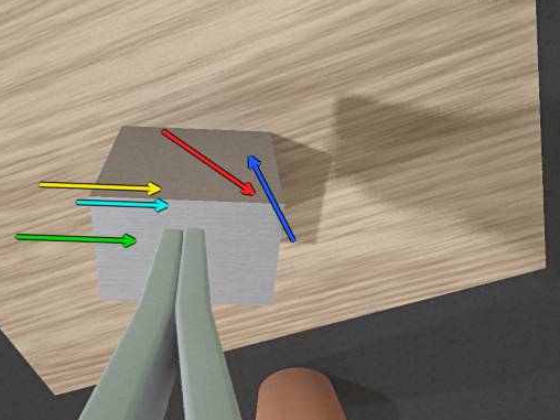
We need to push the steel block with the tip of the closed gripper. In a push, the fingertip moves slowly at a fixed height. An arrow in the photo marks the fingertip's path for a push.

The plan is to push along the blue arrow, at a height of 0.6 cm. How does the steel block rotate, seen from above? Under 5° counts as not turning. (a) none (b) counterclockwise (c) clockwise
b

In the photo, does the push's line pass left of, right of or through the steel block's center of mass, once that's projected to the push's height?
Right of it

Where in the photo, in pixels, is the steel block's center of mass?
(191, 209)

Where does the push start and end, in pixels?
From (293, 240) to (250, 157)
